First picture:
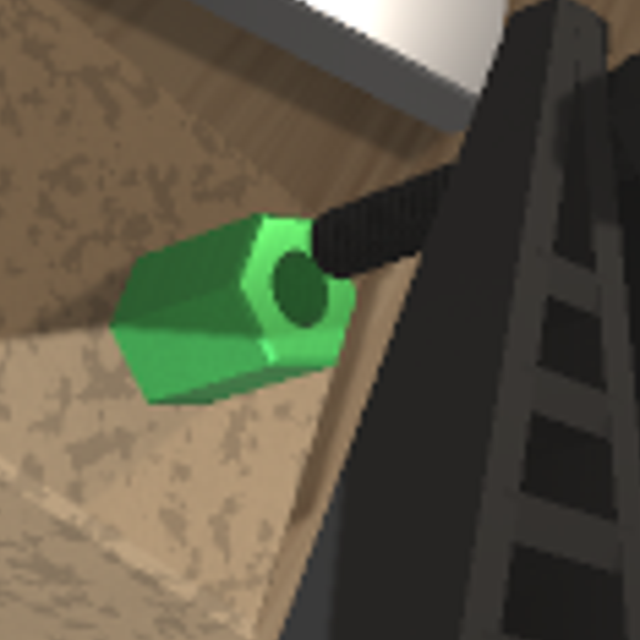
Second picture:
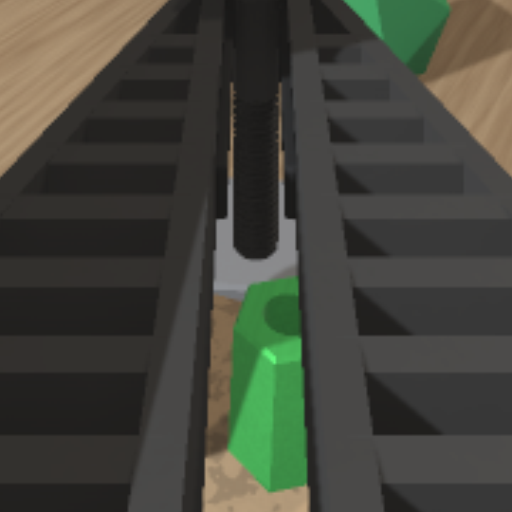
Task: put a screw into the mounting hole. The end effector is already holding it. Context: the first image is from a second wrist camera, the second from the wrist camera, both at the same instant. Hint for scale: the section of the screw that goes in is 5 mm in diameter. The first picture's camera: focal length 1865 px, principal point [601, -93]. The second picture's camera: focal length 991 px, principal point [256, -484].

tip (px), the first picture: [334, 246]
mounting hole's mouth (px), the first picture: [300, 288]
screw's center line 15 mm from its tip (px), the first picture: [493, 186]
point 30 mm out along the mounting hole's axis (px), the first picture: [631, 178]
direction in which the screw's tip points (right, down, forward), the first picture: [-0.76, 0.35, 0.55]
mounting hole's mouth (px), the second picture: [289, 314]
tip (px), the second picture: [256, 245]
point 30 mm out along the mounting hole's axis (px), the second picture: [300, 37]
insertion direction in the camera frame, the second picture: [-0.04, 1.00, 0.00]
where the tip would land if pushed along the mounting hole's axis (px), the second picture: [253, 312]
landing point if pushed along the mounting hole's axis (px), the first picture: [260, 271]
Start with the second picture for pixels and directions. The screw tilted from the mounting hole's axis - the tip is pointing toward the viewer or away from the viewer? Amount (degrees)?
0.3 degrees away
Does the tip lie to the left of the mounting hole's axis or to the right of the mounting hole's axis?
left
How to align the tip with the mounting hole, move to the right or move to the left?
right
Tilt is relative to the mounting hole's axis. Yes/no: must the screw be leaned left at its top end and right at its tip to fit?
no
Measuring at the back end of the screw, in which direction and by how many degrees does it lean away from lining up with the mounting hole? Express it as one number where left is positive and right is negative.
+2.4°
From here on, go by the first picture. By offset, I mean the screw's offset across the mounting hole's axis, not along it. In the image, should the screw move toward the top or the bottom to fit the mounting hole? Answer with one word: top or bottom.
bottom
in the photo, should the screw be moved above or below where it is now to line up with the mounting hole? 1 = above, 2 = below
2
